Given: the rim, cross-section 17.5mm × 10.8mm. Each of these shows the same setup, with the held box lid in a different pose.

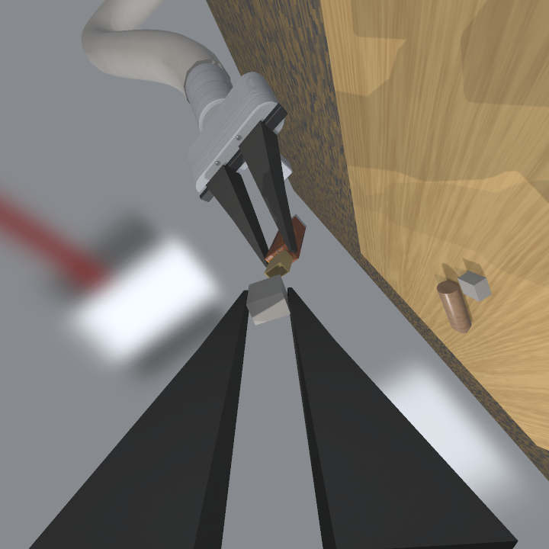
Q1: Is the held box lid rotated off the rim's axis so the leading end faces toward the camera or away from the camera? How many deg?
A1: 14° away

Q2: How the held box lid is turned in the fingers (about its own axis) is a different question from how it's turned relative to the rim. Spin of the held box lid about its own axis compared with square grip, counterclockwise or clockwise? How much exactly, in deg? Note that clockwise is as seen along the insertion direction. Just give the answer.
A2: 17° counterclockwise

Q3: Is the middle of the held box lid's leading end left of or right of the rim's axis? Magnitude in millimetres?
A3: 2 mm left

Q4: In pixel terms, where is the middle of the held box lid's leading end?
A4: (268, 288)

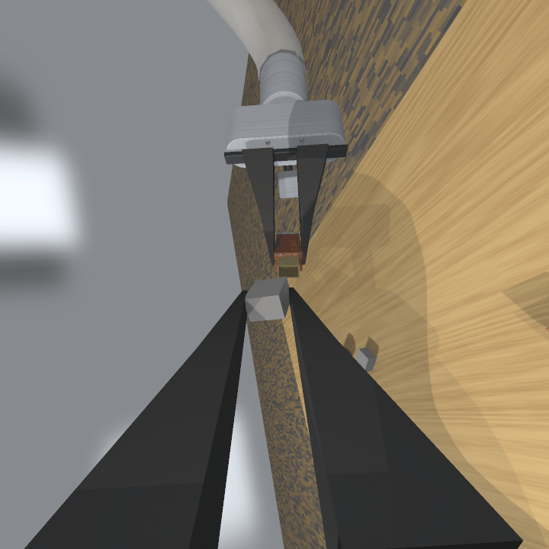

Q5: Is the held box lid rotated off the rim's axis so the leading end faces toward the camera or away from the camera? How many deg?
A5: 1° toward

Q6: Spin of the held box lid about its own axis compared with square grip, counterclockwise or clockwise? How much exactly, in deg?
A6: 11° counterclockwise

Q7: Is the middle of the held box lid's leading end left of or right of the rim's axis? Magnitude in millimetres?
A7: 10 mm left

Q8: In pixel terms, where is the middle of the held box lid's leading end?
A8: (273, 288)
